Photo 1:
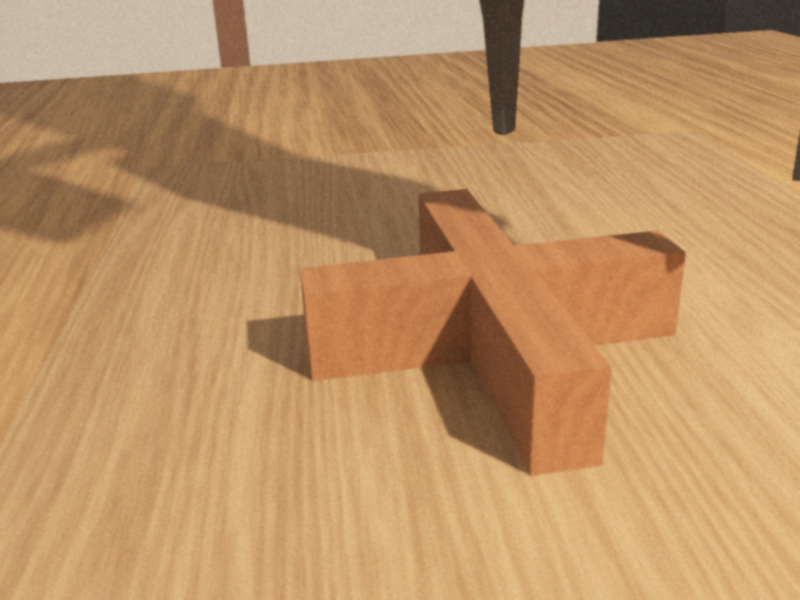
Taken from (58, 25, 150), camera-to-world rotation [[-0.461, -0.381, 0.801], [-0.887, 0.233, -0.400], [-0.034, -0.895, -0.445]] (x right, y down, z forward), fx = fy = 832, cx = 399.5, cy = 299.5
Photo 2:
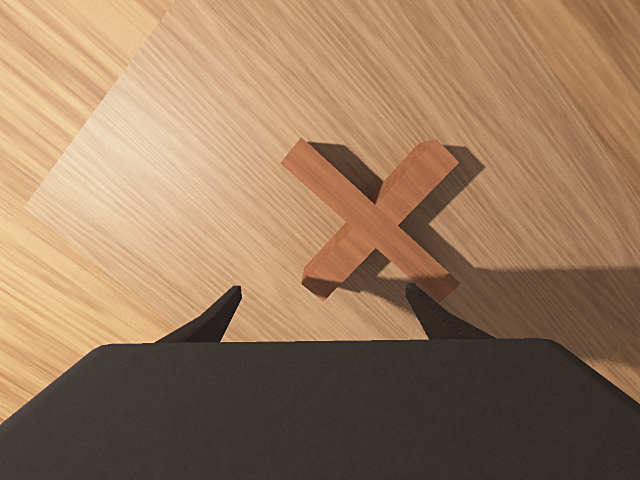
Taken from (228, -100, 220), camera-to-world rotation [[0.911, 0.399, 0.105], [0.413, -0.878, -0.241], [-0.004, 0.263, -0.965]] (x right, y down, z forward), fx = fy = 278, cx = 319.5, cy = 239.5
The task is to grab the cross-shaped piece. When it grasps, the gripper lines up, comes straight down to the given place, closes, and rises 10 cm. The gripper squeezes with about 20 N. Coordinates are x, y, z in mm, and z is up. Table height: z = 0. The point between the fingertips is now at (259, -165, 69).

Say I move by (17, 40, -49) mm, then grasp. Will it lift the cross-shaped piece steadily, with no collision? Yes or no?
Yes

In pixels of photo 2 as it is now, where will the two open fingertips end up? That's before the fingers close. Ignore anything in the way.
(300, 225) and (433, 223)

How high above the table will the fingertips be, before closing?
20 mm
